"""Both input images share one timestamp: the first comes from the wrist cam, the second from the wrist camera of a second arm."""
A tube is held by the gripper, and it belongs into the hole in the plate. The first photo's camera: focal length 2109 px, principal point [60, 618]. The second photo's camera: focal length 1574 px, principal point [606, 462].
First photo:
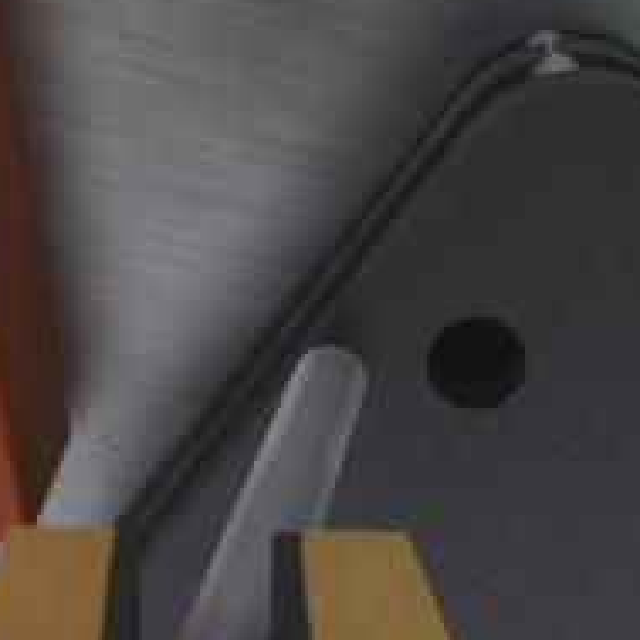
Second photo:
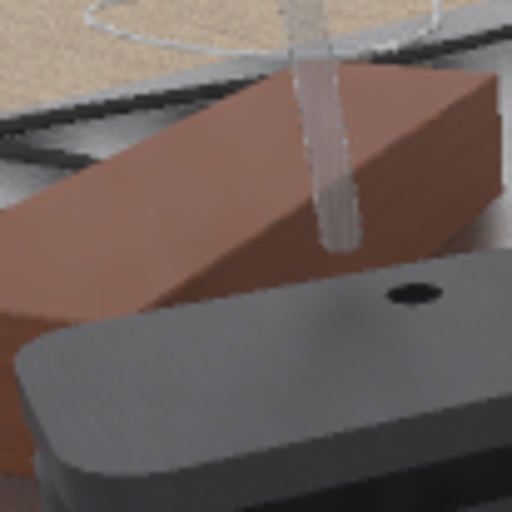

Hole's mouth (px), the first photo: [476, 363]
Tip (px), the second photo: [343, 244]
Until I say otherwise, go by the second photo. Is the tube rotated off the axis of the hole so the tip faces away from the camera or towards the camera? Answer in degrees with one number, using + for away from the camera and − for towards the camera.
-3
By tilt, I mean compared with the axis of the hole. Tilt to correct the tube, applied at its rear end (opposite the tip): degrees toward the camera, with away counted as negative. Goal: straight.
3°
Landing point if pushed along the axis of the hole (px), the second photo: [346, 280]
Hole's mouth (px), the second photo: [414, 294]
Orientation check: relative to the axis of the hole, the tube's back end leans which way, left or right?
Left
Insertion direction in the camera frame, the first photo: [0.14, -0.41, 0.90]
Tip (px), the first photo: [329, 380]
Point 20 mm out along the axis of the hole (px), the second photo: [406, 173]
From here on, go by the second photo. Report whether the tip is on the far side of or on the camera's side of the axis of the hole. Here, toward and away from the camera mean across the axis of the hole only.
Far side
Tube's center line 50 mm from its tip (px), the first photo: [247, 600]
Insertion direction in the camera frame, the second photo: [0.00, 0.88, 0.47]
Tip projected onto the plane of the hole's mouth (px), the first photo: [331, 359]
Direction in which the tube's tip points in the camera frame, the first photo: [0.23, -0.41, 0.88]
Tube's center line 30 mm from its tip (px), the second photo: [311, 58]
